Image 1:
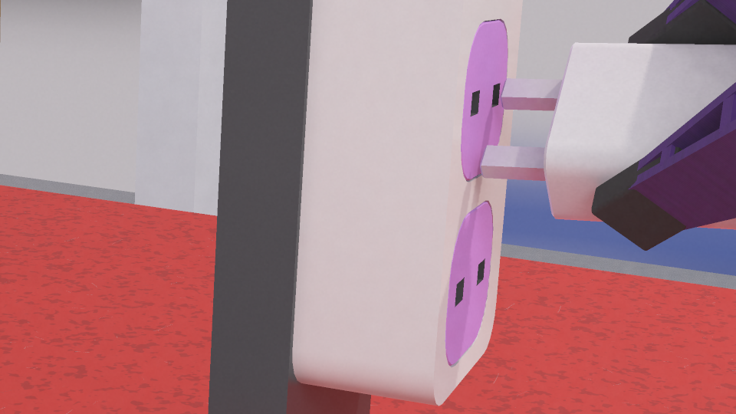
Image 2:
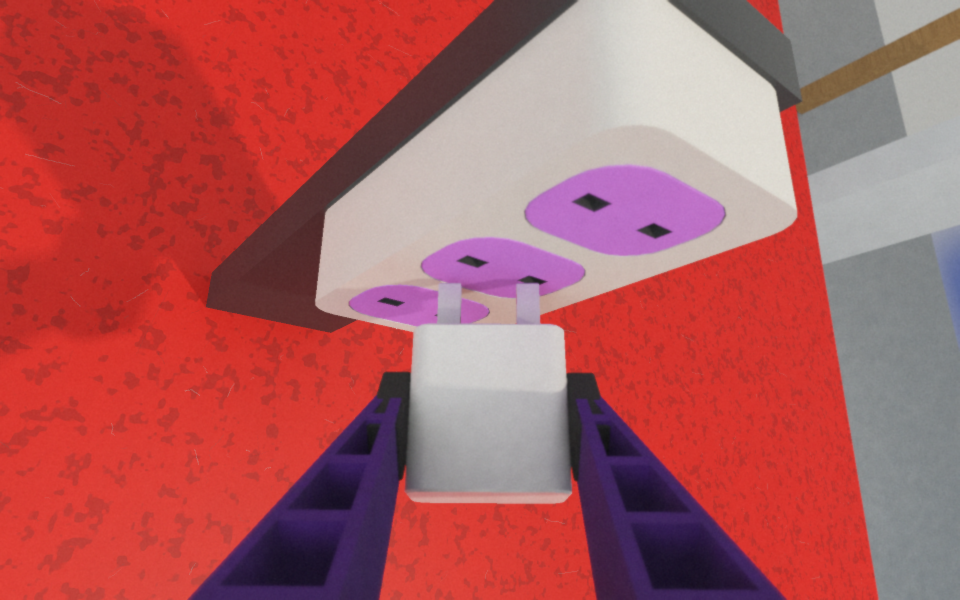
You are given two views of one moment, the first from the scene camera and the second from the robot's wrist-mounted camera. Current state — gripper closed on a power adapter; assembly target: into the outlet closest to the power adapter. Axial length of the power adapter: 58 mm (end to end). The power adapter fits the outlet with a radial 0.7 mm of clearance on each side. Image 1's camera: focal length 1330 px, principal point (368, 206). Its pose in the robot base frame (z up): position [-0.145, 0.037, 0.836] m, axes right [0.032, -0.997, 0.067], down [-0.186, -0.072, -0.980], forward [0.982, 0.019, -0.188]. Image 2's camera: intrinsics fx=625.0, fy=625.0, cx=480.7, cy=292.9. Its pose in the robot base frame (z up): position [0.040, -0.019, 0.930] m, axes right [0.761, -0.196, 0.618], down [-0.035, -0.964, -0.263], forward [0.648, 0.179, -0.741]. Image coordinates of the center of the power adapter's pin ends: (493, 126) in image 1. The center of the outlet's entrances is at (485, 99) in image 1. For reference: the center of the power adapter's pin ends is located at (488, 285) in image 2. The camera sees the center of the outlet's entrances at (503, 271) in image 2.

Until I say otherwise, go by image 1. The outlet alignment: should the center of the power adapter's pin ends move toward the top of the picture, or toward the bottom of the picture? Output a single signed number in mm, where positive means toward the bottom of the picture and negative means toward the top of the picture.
-6.1
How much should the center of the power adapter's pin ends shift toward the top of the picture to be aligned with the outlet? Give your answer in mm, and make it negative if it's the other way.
6.1
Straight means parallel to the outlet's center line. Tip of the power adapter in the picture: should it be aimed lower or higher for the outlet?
higher
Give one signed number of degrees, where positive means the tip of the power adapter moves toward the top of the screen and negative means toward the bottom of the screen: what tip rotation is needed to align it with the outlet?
4
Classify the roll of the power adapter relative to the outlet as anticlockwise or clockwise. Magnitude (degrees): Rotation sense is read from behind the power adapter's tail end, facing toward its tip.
39° anticlockwise
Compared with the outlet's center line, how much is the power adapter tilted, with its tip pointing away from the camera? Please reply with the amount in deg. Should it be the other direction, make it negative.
3
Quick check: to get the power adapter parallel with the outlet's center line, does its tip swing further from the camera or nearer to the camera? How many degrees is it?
3° nearer
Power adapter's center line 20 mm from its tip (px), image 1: (580, 129)
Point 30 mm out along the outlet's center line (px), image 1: (618, 112)
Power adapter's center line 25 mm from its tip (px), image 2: (488, 368)
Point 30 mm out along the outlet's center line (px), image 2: (503, 377)
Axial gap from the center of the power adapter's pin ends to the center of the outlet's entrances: 2.4 mm
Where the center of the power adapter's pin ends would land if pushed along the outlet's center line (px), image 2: (488, 277)
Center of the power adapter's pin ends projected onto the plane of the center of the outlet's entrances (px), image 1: (483, 125)
